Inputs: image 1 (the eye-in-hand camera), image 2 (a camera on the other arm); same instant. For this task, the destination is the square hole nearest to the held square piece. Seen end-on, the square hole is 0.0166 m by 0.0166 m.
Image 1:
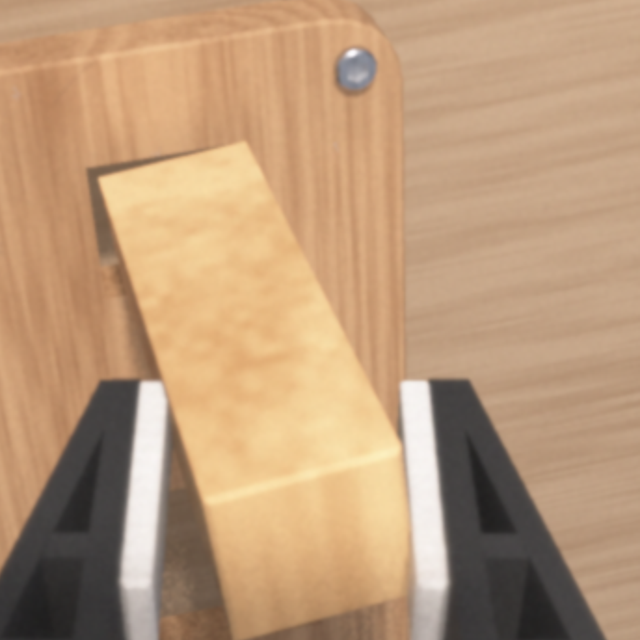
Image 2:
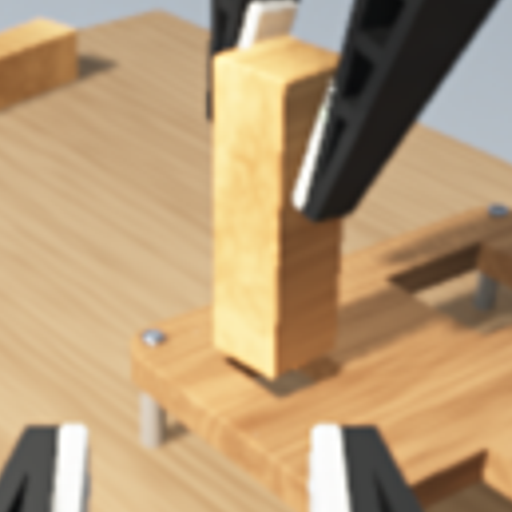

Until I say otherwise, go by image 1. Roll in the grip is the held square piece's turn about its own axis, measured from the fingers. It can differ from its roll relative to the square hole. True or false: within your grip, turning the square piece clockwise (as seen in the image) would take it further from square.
False
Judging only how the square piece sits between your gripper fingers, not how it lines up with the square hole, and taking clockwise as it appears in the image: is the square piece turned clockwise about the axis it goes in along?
No
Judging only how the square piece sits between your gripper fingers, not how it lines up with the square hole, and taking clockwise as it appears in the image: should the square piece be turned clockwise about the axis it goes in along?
Yes
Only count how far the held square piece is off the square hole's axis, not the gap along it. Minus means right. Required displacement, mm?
1 mm
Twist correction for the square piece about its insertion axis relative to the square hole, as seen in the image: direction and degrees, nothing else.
clockwise 5°
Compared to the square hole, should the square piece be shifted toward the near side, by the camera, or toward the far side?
Toward the far side, 2 mm.
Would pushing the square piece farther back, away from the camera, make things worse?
No
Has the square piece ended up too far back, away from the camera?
No
